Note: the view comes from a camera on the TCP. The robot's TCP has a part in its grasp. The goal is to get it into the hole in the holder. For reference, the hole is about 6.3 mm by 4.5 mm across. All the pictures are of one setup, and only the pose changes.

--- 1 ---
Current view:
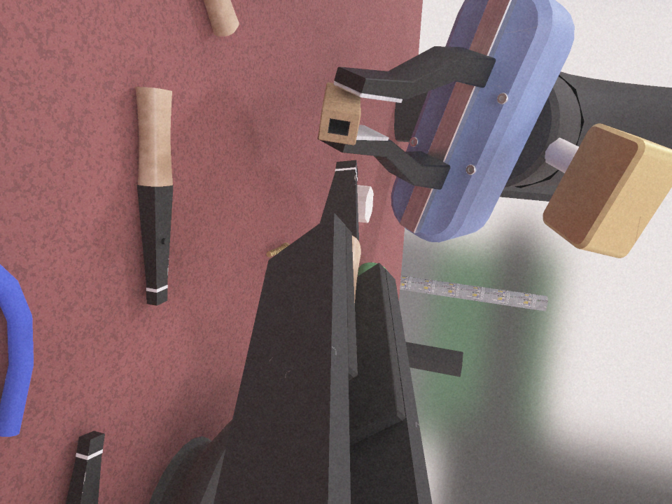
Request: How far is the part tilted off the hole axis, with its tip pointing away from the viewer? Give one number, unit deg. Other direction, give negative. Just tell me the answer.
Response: -3
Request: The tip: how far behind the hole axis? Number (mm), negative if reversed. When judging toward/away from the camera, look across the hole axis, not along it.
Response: 0
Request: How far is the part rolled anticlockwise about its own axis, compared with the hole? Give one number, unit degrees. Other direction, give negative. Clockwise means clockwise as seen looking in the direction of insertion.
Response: 17

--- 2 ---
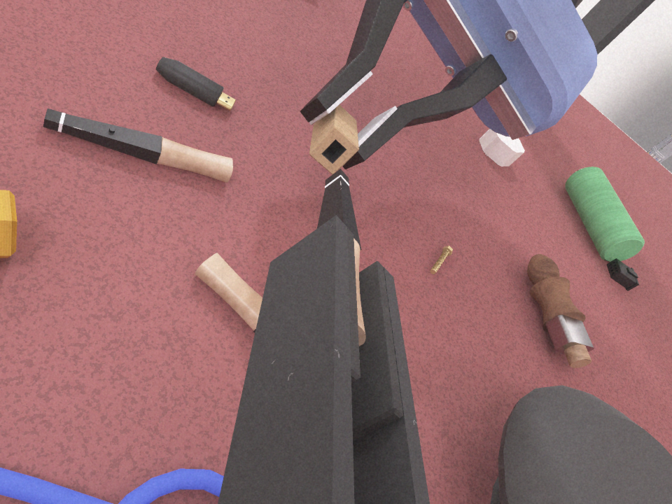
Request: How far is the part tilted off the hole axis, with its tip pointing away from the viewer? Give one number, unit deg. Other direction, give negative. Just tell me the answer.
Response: -1
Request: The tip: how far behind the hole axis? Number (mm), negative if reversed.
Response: 0
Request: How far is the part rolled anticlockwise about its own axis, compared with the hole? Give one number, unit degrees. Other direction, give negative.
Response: -8

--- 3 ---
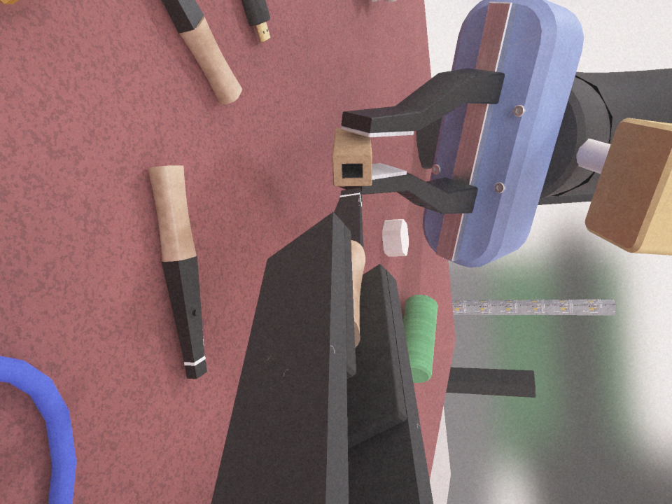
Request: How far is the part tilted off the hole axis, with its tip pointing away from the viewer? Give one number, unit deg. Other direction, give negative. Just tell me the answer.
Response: 3
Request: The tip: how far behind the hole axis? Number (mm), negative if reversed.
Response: 0
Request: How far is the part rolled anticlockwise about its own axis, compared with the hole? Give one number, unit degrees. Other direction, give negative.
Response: 9

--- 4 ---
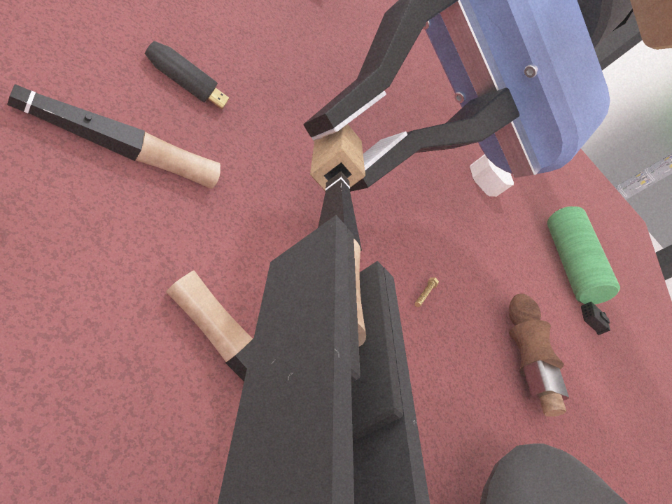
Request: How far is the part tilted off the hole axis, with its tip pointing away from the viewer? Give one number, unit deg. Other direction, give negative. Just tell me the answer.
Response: 0
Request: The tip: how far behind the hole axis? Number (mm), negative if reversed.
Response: 0
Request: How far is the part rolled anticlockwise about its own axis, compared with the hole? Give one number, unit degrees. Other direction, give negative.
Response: 0

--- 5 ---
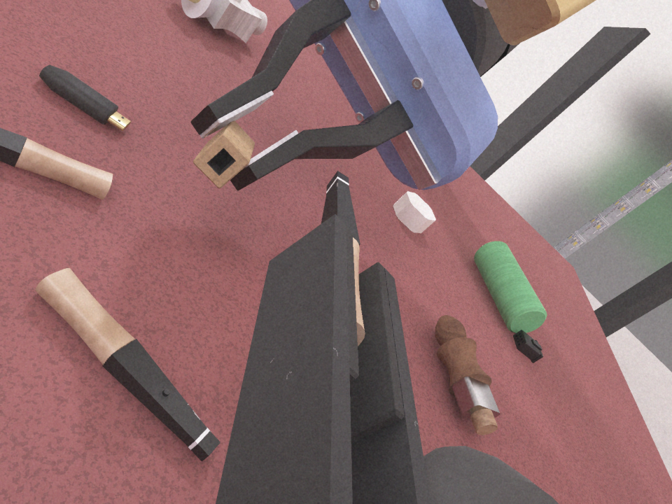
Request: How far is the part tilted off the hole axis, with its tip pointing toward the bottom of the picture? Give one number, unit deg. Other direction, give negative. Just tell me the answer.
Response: -9
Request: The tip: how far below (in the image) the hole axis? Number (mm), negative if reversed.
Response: 5
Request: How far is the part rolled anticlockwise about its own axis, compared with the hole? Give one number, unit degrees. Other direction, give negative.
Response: 17
